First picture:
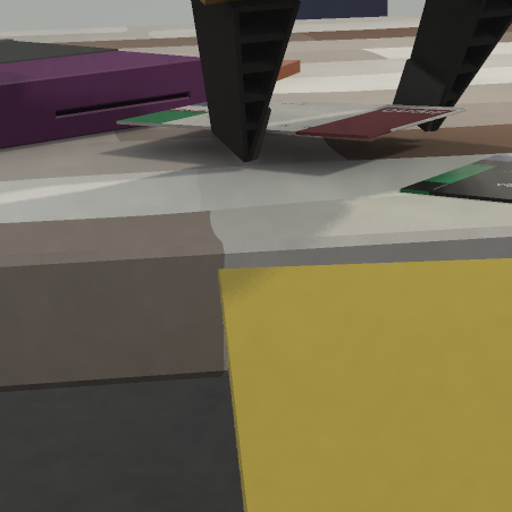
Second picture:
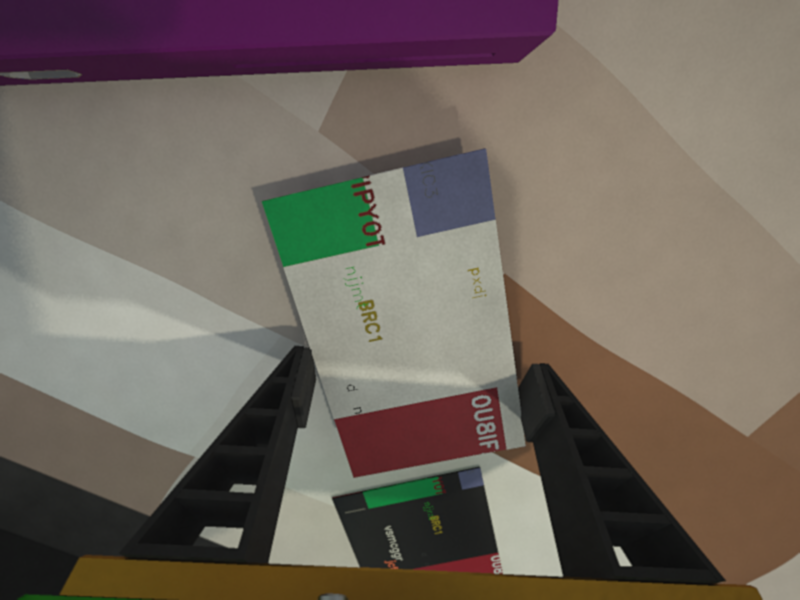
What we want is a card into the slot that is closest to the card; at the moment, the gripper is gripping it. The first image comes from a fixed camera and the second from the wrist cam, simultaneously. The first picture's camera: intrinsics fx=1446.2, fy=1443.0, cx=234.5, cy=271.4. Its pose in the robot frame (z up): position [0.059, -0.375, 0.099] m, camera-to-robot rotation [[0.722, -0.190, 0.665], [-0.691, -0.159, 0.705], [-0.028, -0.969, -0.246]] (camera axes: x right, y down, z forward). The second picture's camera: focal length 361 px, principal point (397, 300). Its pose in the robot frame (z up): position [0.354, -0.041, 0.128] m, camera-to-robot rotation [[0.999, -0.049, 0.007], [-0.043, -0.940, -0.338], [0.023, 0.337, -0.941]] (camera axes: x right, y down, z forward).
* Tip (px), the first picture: (173, 110)
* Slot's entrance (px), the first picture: (125, 104)
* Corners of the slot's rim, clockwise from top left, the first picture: (59, 111), (187, 93), (187, 97), (59, 116)
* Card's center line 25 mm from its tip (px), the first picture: (239, 113)
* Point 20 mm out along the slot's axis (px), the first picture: (167, 109)
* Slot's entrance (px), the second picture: (364, 60)
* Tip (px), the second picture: (371, 174)
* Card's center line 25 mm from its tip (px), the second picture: (395, 275)
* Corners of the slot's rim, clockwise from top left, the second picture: (239, 65), (488, 54), (486, 56), (242, 66)
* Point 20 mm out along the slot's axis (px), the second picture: (370, 161)
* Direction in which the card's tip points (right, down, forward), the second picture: [-0.22, -0.92, -0.32]
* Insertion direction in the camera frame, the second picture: [-0.04, -0.94, -0.34]
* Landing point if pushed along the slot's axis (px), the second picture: (364, 60)
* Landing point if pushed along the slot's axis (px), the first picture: (125, 104)

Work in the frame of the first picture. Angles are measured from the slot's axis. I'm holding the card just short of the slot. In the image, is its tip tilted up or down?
Down

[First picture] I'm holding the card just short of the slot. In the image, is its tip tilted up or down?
Down

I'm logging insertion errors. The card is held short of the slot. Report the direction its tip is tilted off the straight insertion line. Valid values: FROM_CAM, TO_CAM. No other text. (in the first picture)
TO_CAM

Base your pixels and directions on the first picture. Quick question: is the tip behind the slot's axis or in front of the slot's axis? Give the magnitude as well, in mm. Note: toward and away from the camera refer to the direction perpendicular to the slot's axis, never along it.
0.0 mm

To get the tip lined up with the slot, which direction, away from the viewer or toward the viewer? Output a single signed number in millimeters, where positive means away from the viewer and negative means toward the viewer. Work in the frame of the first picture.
0.0
